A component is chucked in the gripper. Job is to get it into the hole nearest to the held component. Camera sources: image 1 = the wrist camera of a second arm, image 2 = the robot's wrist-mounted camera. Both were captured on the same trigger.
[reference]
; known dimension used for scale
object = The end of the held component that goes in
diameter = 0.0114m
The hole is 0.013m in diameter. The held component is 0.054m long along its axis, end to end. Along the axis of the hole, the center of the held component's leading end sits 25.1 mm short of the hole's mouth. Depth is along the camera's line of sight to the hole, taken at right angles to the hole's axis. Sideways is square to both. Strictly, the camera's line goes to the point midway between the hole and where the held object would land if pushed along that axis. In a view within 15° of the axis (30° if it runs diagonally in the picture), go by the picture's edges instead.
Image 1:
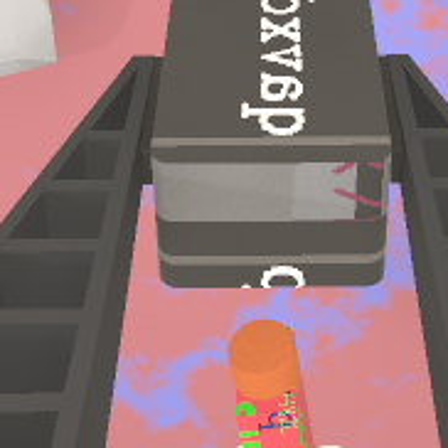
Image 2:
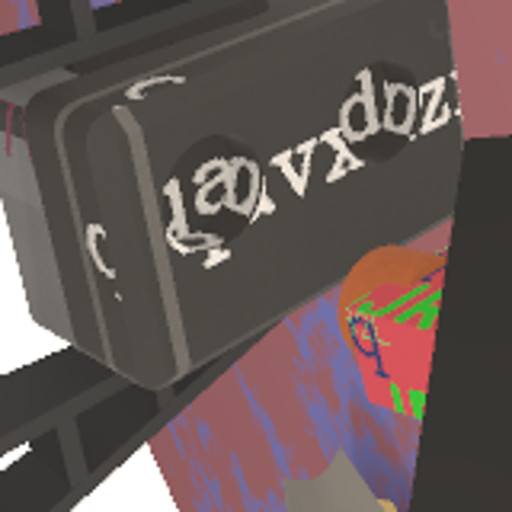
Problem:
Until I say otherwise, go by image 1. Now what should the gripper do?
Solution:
Tilt the component's rear end 8° to the left, pivoting on its tip. Shift the component 5.8 mm to the right and 0.6 mm nearer to the camera. Then push it straight in.
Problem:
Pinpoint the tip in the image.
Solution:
[260, 345]
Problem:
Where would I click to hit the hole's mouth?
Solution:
[297, 235]
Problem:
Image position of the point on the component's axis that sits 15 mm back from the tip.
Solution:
[273, 406]
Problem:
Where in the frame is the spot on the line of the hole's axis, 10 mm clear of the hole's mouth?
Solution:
[296, 282]
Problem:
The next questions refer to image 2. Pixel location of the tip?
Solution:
[381, 302]
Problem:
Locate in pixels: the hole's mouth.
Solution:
[214, 192]
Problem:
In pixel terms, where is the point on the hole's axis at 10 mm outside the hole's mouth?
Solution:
[271, 214]
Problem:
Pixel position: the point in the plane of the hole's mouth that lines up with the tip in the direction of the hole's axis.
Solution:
[227, 237]
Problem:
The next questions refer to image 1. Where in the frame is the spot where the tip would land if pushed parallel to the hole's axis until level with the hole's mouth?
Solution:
[259, 232]
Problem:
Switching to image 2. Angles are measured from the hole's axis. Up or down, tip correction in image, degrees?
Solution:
Up 5°
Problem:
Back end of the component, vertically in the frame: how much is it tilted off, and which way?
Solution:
5°, up
